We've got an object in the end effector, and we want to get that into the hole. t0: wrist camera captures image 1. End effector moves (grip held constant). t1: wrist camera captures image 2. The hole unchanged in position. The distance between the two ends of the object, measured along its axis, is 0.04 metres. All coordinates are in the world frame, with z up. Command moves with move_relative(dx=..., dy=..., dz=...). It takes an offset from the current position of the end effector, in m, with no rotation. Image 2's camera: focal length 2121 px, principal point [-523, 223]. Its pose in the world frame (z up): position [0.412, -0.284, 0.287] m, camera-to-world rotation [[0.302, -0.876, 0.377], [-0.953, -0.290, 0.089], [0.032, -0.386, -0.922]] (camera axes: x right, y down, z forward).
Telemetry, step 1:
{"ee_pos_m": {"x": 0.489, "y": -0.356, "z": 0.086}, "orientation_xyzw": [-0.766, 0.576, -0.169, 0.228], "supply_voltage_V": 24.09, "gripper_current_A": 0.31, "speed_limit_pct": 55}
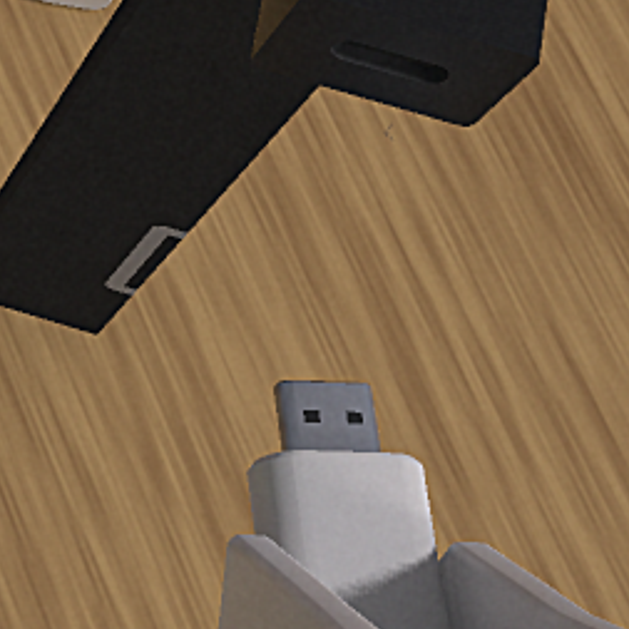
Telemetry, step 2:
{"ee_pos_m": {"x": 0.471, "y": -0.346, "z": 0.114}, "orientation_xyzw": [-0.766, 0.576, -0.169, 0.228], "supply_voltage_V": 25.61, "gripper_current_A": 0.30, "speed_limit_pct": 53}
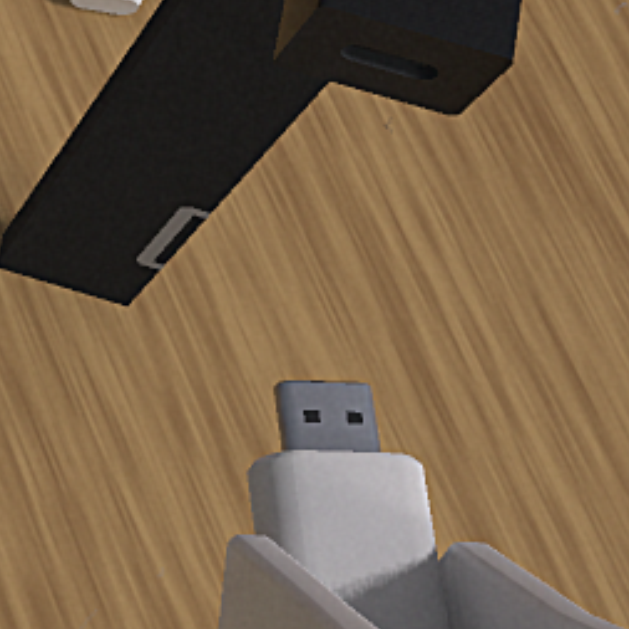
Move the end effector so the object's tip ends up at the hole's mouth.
move_relative(dx=0.030, dy=0.000, dz=0.004)

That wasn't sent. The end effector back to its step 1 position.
move_relative(dx=0.018, dy=-0.010, dz=-0.028)
